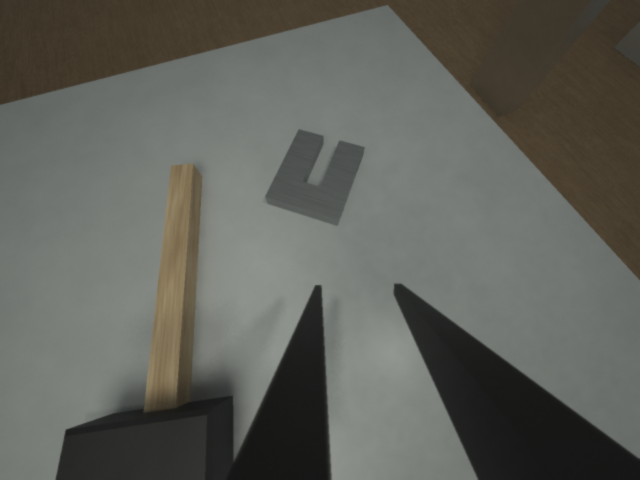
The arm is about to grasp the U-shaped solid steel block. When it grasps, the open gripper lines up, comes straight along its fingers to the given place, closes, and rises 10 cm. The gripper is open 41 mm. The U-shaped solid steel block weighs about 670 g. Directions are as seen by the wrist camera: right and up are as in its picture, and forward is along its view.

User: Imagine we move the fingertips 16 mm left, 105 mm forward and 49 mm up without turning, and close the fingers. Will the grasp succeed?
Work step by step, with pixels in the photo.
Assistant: Open fingertips: (304, 218) and (346, 218)
Their height above the table: 9 mm
Way in: clear.
The fingers overlap it by 6 mm from their tips.
They meet a corner or a slope.
That's too steep for friction to hold.
Answer: No

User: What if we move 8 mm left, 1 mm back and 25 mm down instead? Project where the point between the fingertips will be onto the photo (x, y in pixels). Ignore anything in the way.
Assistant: (344, 334)

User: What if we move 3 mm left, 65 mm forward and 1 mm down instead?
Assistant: (342, 275)

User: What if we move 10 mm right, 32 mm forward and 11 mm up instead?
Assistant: (365, 263)
